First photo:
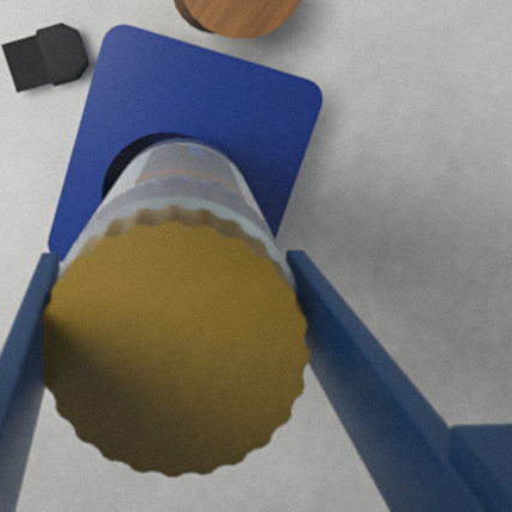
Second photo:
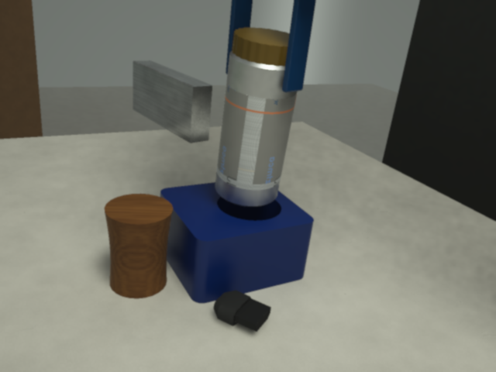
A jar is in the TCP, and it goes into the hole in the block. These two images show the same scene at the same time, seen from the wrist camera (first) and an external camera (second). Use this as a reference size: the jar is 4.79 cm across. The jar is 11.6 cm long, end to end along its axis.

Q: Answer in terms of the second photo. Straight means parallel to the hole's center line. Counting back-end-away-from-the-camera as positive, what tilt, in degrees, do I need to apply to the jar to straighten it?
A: 7 degrees

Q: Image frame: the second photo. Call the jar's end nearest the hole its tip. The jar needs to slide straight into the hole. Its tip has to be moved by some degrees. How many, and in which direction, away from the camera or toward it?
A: 7 degrees, toward the camera.

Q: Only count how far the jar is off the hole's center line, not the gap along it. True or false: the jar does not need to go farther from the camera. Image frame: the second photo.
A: True

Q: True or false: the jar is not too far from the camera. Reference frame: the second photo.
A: False

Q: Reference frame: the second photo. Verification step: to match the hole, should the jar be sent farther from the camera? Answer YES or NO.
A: NO

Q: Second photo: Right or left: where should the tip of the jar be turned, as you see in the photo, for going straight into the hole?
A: right

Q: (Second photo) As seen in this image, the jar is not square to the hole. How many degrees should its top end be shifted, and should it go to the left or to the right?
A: 2 degrees, to the left

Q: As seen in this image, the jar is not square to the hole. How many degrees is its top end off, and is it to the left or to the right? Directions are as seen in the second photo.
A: 2 degrees, to the right

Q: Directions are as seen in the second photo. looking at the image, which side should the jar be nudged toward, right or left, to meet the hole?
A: right

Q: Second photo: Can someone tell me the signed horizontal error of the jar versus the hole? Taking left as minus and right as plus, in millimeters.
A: -4 mm
